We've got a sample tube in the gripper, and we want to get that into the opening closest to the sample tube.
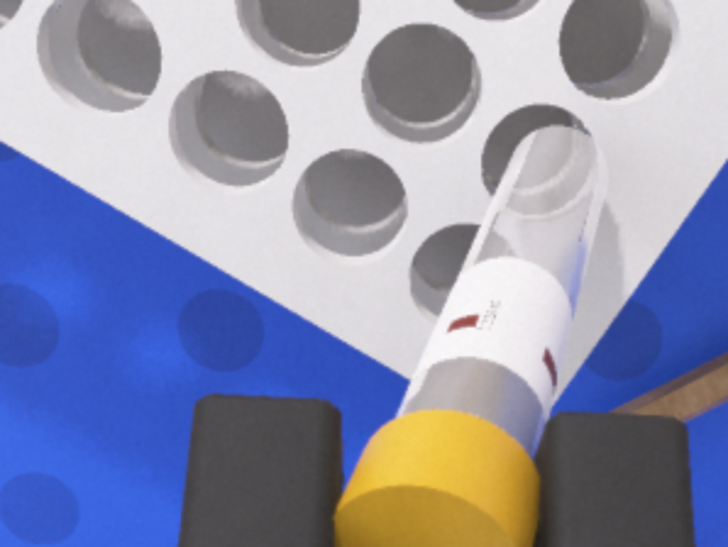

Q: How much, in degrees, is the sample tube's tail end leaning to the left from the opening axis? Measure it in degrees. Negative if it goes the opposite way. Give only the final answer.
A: 13
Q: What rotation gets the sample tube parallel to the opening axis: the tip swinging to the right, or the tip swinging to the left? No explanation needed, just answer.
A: left
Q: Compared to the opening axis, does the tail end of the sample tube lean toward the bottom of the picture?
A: yes
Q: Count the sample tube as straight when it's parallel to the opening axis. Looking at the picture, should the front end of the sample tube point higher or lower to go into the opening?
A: lower
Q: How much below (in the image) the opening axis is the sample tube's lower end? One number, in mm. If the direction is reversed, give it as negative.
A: 0.6
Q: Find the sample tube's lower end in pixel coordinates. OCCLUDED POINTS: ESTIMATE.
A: (559, 172)
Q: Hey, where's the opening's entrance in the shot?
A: (539, 164)
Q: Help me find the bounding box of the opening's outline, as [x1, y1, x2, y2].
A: [480, 103, 597, 223]
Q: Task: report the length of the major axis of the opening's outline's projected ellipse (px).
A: 121 px
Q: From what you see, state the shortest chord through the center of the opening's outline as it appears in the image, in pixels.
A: 115 px
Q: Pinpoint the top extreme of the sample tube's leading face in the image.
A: (559, 128)
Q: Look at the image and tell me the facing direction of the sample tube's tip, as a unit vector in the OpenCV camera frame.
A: [0.19, -0.58, 0.79]
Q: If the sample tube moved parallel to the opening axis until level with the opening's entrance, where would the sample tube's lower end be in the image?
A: (556, 168)
